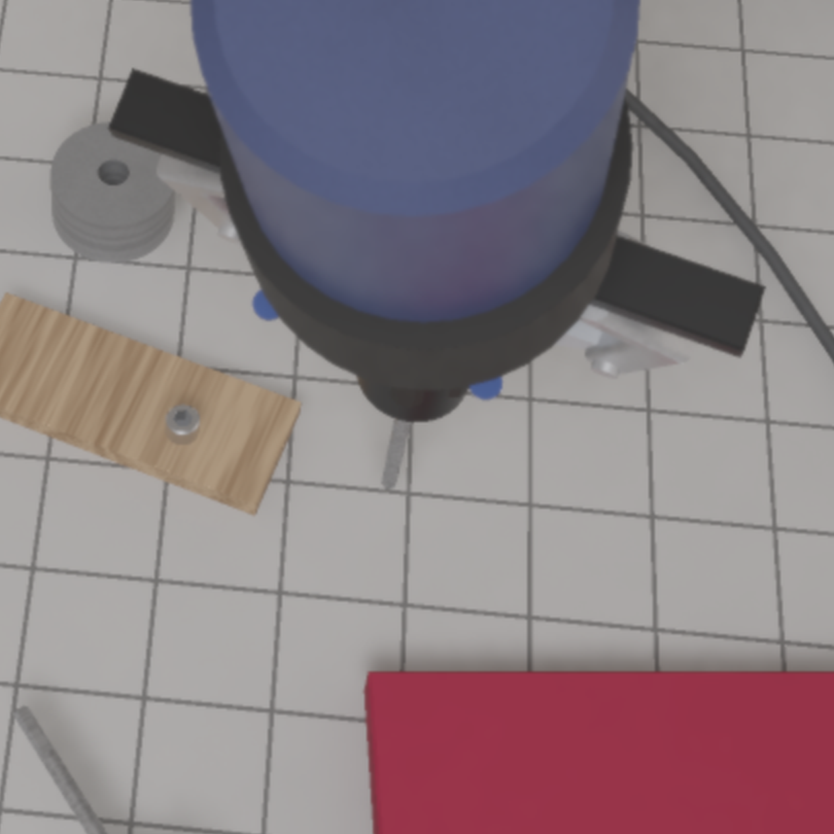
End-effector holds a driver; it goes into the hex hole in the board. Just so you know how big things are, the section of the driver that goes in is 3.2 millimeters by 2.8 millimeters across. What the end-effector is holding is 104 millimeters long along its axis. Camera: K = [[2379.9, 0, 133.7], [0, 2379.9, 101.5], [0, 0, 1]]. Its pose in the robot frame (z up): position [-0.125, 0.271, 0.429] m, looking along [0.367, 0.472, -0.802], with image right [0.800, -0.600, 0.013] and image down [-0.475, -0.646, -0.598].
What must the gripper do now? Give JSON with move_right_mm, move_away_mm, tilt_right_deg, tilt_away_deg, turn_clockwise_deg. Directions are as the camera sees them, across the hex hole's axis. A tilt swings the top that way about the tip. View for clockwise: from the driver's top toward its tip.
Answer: {"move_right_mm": -42.0, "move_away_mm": 8.4, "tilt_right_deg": 0, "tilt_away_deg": 0, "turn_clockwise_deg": 0}
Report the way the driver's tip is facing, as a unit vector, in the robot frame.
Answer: [0.00, 0.00, -1.00]
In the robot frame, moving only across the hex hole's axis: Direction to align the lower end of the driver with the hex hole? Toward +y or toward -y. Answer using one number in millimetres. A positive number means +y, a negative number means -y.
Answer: +36.0
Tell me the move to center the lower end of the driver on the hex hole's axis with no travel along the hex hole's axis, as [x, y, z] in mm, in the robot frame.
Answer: [-23.3, 36.0, 0.0]
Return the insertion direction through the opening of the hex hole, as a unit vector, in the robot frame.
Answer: [0.00, 0.00, -1.00]
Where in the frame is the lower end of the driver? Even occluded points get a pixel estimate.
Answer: x=388, y=483
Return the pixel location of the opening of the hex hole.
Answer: x=182, y=418
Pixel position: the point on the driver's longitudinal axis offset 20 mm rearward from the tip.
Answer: x=399, y=433
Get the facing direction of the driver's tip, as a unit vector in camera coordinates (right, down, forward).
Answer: [-0.02, 0.60, 0.80]
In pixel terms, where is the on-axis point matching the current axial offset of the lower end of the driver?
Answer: x=183, y=415
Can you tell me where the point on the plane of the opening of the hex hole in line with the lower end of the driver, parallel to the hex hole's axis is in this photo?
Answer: x=388, y=486
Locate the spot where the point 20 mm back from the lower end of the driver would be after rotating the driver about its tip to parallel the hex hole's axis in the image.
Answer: x=399, y=433
